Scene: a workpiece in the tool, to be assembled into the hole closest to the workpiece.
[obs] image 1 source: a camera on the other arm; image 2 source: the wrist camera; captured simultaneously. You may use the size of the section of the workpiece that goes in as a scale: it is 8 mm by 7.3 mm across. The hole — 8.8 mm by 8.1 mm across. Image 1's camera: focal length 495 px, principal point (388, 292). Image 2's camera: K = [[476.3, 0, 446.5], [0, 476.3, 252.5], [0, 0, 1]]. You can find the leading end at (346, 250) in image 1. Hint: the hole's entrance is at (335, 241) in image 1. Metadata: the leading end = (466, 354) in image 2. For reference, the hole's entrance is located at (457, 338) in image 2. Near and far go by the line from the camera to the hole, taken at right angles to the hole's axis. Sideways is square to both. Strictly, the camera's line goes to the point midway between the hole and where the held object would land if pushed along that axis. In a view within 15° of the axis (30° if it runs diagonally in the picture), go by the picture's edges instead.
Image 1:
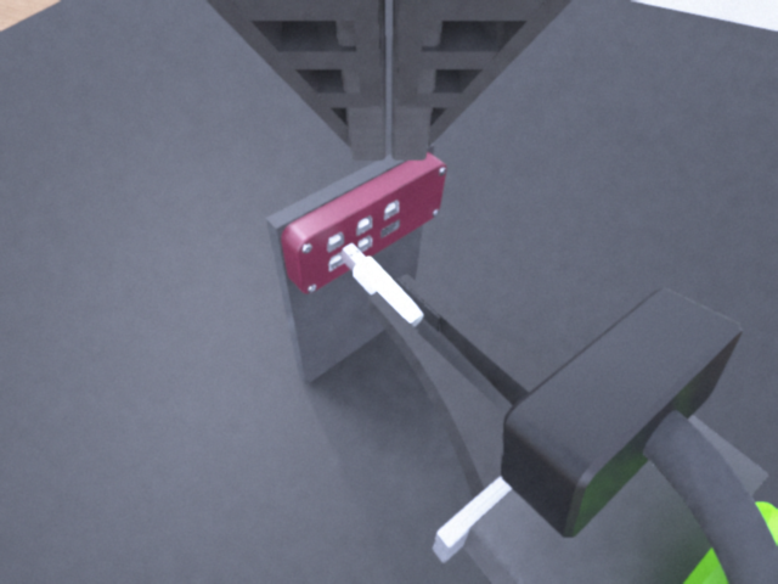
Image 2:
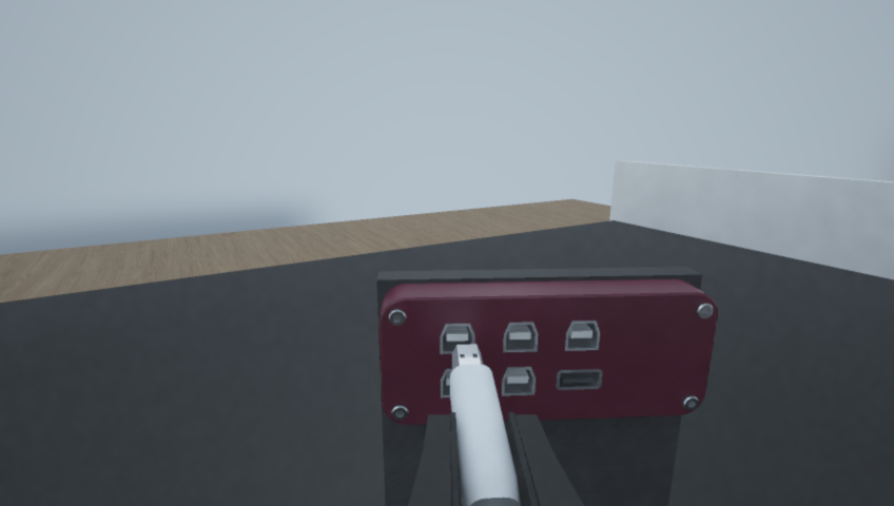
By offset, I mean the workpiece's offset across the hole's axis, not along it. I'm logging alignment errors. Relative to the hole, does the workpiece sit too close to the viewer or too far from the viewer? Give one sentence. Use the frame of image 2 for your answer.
It sits too far from the viewer.
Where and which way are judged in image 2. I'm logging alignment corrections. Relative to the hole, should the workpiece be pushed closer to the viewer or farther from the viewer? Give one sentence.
It should be pushed closer to the viewer.
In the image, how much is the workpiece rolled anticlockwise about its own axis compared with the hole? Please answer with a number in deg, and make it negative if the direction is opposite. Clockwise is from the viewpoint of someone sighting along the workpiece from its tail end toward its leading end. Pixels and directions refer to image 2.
0
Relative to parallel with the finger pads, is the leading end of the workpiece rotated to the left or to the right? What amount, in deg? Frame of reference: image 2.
Left, 4°
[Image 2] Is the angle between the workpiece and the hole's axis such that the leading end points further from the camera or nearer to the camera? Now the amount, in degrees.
Nearer, 8°
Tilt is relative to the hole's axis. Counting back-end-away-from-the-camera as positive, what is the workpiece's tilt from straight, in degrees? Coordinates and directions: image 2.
8 degrees
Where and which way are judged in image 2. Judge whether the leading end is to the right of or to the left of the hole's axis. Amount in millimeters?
Right, 1.5 mm
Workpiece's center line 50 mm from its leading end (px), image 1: (412, 320)
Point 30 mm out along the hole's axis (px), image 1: (373, 277)
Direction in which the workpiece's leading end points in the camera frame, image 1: [-0.65, -0.69, 0.31]
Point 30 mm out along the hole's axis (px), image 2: (468, 393)
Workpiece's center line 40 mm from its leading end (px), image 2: (485, 467)
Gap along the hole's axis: 6.7 mm
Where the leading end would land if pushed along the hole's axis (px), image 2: (464, 344)
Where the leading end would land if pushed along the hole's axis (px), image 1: (338, 242)
